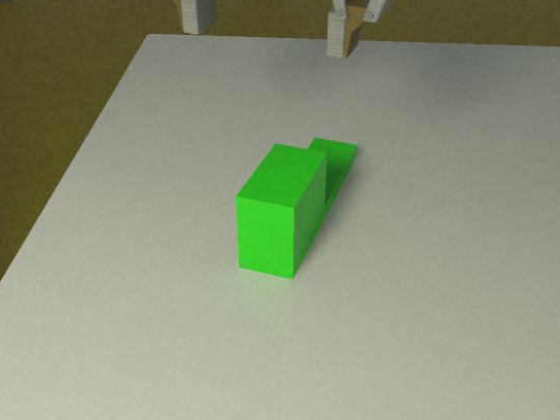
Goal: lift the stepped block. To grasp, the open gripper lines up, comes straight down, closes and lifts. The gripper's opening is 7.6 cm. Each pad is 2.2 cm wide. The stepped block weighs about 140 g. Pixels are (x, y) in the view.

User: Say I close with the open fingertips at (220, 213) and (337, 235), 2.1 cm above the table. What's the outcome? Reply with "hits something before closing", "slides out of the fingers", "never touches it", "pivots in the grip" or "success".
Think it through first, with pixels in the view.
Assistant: Way in: clear.
The fingers overlap it by 3.1 cm from their tips.
Width at the pads: 3.4 cm
Once gripped, the pads press on it head-on.
Weight: about 140 g
Center of mass: (292, 200), 2.8 cm horizontally from the middle of where it's gripped
The pads can hold that.
Answer: success
